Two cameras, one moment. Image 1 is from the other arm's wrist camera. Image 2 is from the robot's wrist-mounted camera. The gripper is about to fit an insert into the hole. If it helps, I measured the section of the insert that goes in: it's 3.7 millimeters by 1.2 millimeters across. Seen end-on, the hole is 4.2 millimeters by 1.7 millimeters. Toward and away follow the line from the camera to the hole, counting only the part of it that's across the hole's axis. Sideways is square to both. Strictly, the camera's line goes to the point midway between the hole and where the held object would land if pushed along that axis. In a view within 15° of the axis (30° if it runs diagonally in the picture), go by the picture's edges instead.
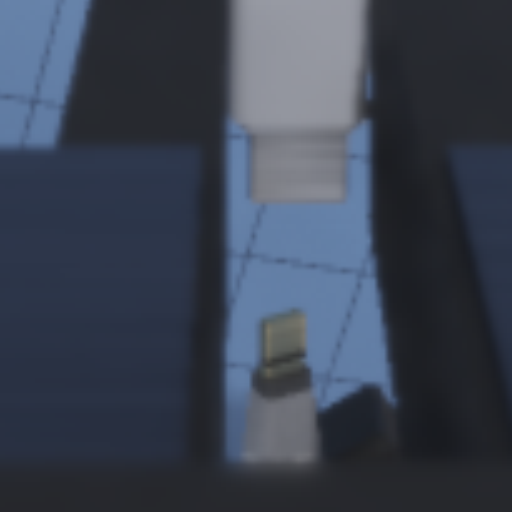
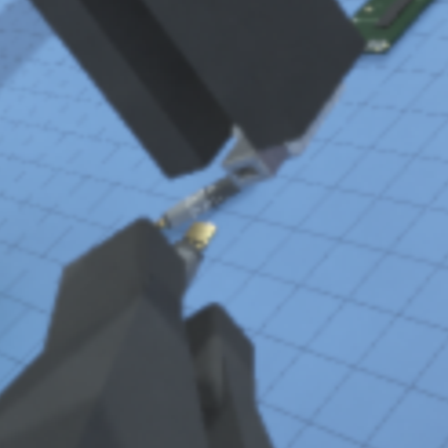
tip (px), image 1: [282, 315]
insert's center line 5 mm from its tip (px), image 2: [188, 250]
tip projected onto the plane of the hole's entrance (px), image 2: [241, 175]

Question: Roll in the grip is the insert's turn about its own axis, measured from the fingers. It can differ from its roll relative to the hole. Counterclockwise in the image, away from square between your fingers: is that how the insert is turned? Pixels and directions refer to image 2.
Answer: No

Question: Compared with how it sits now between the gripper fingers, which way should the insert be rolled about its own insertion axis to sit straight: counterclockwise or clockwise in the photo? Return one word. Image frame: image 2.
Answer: counterclockwise
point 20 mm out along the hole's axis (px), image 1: [295, 414]
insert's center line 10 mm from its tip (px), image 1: [281, 423]

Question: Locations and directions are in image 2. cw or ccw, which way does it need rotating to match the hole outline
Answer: ccw

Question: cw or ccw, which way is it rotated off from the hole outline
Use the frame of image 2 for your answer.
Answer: cw
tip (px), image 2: [205, 226]

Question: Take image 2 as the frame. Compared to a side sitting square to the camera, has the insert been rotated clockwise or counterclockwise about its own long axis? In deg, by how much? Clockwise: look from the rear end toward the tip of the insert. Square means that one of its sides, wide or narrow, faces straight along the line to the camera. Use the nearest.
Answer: Unclear from this view: probably between 5.0° counterclockwise and 59.0° counterclockwise. I'd look again from closer, or from another side.
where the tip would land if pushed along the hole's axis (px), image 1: [283, 190]

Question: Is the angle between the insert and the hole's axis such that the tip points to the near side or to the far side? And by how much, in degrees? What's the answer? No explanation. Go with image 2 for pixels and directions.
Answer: 0.4° to the near side

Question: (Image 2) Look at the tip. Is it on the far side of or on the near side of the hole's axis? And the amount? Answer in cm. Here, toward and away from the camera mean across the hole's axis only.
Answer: 0.11 cm to the far side

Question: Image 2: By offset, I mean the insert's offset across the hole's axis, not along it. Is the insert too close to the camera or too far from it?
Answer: Too far
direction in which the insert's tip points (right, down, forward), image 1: [0.00, -0.93, -0.36]
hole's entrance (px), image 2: [245, 172]
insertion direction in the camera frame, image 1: [0.00, -0.93, -0.36]
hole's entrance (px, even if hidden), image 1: [297, 191]

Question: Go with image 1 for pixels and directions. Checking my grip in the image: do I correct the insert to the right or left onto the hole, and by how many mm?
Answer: Right, 1.1 mm
